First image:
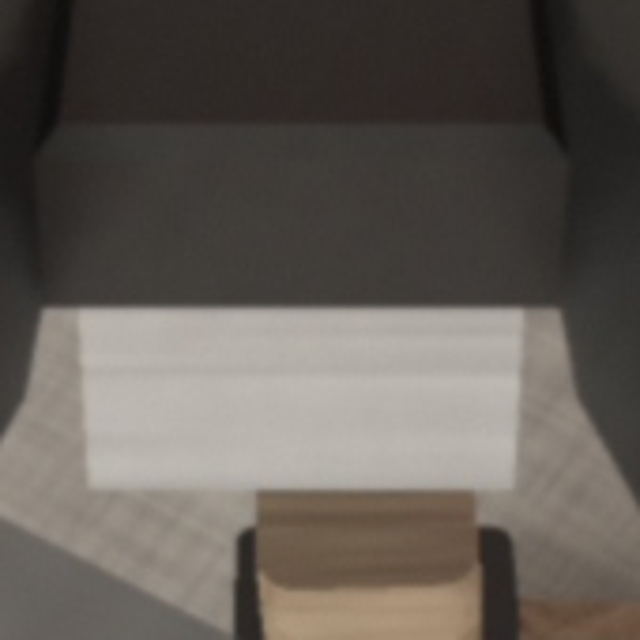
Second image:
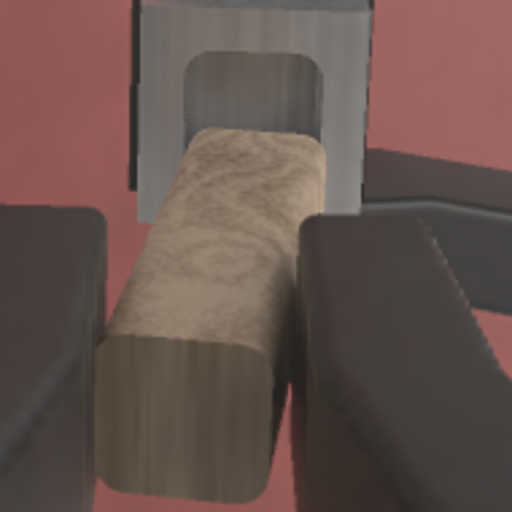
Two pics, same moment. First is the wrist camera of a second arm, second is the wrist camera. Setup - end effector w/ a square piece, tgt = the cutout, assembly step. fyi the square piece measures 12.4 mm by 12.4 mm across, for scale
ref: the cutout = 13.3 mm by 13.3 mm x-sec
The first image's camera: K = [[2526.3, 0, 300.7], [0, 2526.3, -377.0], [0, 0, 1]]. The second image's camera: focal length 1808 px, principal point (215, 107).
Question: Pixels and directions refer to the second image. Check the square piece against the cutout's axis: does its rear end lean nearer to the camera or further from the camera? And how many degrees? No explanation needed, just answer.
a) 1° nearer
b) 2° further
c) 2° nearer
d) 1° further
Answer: b

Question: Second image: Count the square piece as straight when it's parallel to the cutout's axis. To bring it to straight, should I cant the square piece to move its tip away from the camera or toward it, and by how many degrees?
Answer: Tip away from the camera, 2°

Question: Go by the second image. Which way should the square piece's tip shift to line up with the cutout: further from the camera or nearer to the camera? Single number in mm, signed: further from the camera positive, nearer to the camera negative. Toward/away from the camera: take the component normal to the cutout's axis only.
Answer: -3.7

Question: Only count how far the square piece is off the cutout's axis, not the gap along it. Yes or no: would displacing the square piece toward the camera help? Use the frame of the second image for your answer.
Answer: Yes

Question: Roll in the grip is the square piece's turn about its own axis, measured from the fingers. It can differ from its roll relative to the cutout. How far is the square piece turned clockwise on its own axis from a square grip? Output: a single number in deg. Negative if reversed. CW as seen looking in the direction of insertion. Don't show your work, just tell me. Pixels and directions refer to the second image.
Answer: 0
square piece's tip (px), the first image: (365, 490)
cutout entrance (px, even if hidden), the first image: (301, 334)
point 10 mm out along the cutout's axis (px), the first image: (301, 466)
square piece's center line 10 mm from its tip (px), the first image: (372, 591)
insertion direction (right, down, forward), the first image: [0.00, -0.88, -0.48]
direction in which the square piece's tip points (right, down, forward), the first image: [-0.05, -0.80, -0.60]
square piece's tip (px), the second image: (255, 195)
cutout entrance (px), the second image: (252, 119)
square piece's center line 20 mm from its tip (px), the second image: (224, 289)
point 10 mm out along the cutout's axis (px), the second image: (253, 151)
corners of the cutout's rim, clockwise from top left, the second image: (184, 49), (324, 54), (318, 187), (180, 183)
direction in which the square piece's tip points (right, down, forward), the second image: [0.14, -0.33, 0.93]
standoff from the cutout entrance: 11.6 mm
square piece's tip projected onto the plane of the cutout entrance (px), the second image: (253, 155)
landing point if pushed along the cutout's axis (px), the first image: (368, 338)

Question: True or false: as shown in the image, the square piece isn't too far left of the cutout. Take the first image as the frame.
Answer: True

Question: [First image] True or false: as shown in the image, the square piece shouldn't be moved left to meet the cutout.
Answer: False

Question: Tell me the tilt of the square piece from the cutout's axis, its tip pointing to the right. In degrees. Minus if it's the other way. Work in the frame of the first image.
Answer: -3

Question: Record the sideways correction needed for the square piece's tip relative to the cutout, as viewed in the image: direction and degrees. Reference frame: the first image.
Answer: Right, 3°
